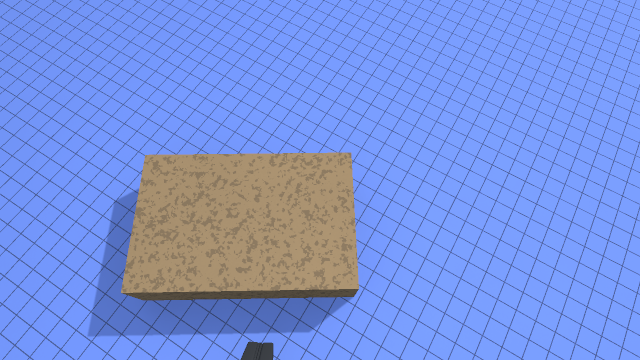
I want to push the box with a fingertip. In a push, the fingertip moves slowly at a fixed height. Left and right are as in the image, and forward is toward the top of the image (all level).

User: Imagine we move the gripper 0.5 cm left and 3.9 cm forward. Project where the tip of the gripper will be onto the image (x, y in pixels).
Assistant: [253, 259]

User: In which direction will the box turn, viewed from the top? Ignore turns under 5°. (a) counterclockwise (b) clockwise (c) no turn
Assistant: c
